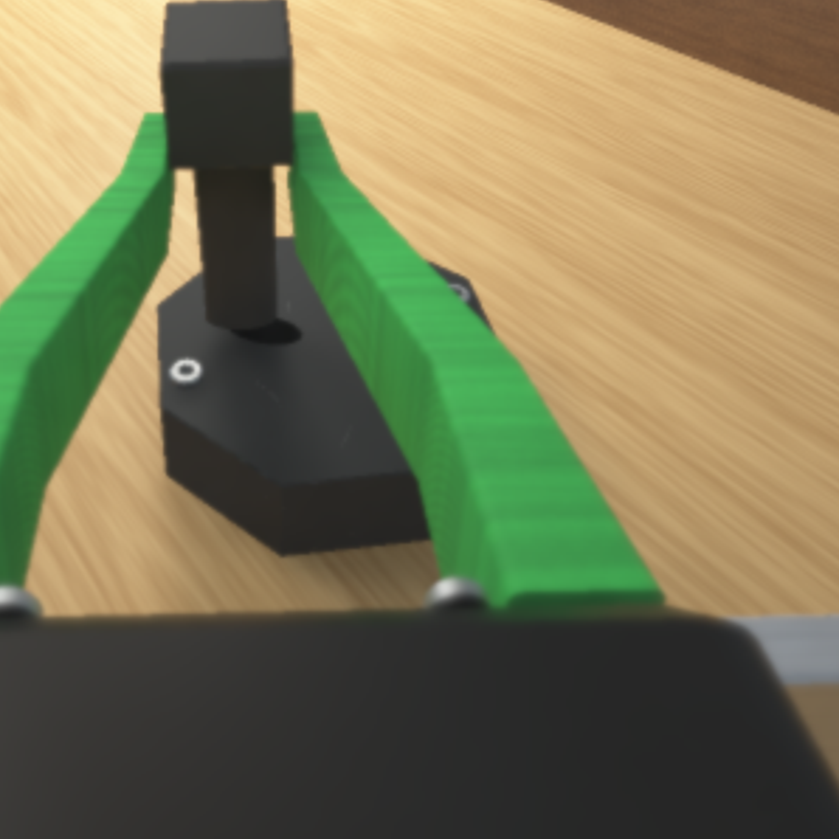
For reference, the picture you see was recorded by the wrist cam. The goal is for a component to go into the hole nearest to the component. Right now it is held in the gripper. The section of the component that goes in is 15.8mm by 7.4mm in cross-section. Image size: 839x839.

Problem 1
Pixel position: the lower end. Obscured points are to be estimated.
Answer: [241, 318]

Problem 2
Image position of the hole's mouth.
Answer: [264, 329]

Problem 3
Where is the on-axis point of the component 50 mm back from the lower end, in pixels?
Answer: [232, 138]

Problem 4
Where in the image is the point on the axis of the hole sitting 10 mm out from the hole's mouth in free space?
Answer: [264, 294]

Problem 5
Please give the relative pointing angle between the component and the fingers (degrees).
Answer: 78°

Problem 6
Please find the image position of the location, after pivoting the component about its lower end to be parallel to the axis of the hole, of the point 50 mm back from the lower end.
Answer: [237, 121]

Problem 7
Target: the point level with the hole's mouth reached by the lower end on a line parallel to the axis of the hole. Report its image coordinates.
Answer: [242, 328]

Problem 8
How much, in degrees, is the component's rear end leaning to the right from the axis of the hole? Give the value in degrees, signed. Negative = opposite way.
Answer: -1

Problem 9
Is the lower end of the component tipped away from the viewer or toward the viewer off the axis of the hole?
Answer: away

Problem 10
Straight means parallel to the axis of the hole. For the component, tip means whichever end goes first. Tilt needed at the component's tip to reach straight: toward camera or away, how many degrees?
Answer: Toward, 7°

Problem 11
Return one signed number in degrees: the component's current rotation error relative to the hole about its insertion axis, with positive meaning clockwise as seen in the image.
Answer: -18

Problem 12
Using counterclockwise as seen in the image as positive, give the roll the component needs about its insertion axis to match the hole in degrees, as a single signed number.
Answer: -18
